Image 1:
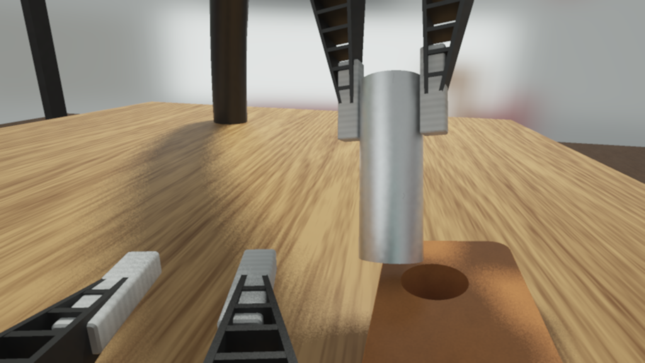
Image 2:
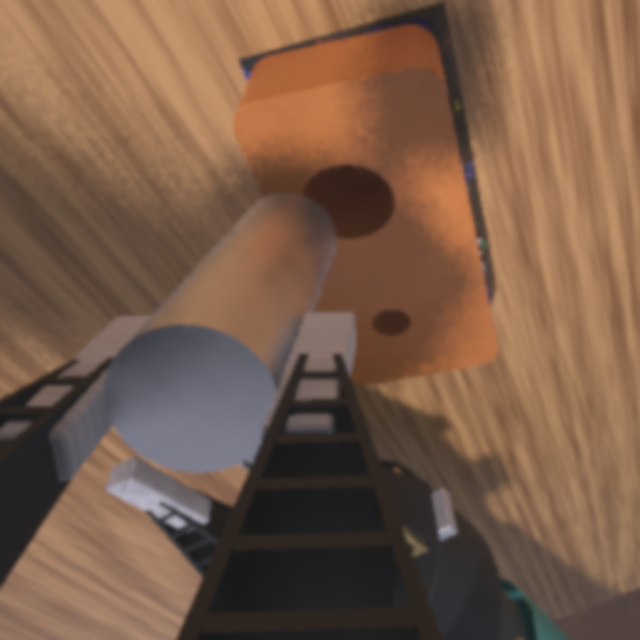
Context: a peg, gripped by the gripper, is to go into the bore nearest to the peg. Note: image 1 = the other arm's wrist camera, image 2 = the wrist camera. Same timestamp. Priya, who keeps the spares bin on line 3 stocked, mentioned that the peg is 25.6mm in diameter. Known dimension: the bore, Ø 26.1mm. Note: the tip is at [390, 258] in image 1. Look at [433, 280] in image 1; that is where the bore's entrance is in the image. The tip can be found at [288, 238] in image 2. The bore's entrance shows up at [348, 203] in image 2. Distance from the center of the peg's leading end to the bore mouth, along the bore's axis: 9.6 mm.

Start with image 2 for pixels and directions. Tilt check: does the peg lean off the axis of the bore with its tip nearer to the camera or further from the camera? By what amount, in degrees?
further, 20 deg

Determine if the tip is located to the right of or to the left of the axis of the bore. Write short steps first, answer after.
Tip at [288, 238], bore at [348, 203]
Gap along the axis ≈ 9.6 mm
Pushed straight in, it lands at [292, 216]
Its miss has a component of 54.0 px to the left
Scale that way ≈ 3.63 px/mm
Offset = 54.0 / 3.63 = 14.9 mm
Answer: left

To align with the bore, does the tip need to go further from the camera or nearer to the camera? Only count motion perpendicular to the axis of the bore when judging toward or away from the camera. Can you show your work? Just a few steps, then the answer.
Image 2: tip at [288, 238], bore at [348, 203]
Image 1: tip at [390, 258], bore at [433, 280]
Let g be the gap along the axis, d the offset away from image 2's camera, and s the offset to the right in image 2
s ≈ -14.9 mm
In image 2 it looks 10.3 mm out along the axis: 0.61 g + 0.79 d + 0.06 s = 10.3
In image 1 it looks 7.8 mm out along the axis: 0.85 g - 0.49 d - 0.2 s = 7.8
Solving: g = 9.6 mm, d = 6.8 mm
Answer: nearer
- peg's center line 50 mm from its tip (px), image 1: [391, 135]
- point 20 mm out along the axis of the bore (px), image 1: [432, 234]
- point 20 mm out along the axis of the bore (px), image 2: [345, 251]
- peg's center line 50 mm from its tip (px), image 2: [235, 328]
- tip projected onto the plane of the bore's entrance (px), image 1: [392, 279]

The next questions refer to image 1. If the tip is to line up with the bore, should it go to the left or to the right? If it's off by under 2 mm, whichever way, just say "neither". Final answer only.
right
